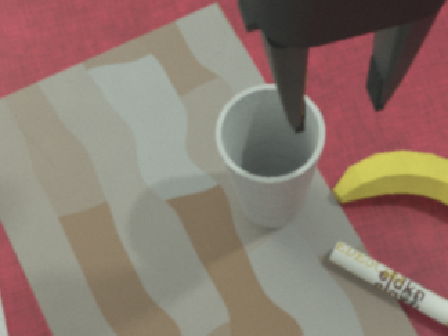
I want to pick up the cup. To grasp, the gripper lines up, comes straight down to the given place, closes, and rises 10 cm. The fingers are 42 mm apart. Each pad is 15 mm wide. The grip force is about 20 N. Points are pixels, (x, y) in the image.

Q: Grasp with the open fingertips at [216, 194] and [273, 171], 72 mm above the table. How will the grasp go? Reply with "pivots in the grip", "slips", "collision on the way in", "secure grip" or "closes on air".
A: secure grip
